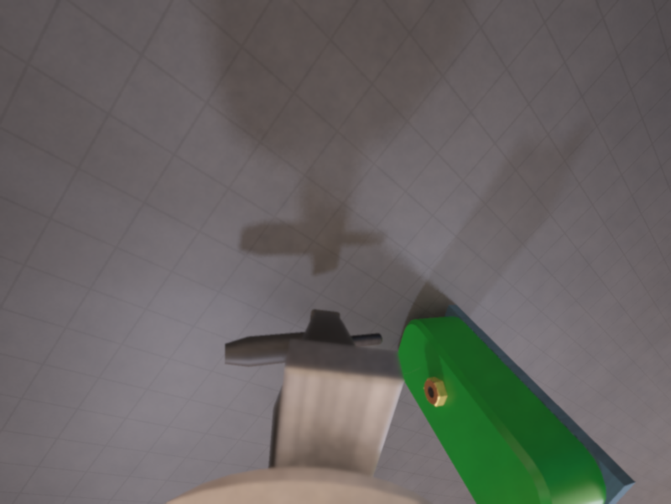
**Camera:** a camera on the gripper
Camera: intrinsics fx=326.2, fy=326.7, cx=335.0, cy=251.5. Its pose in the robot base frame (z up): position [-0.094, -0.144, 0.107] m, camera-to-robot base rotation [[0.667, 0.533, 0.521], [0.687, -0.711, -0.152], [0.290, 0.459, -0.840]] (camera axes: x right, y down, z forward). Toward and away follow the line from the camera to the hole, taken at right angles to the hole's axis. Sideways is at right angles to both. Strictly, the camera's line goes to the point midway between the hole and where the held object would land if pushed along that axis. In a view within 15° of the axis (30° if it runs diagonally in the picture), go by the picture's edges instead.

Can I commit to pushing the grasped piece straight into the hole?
No. Move the grasped piece 21 mm down in the image and 14 mm away from the camera. Then guide it straight in.
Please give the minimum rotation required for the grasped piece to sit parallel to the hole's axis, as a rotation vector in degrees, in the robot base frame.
[0, 0, 0]
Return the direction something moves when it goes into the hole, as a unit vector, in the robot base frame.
[0.80, 0.61, 0.00]
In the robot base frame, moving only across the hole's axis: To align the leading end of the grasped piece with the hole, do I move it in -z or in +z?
+z
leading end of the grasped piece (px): (380, 338)
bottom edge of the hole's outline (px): (432, 398)
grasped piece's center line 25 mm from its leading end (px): (313, 345)
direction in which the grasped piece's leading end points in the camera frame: [0.95, -0.01, 0.31]
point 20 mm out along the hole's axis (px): (386, 399)
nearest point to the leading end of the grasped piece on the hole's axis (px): (374, 401)
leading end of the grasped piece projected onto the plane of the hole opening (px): (438, 332)
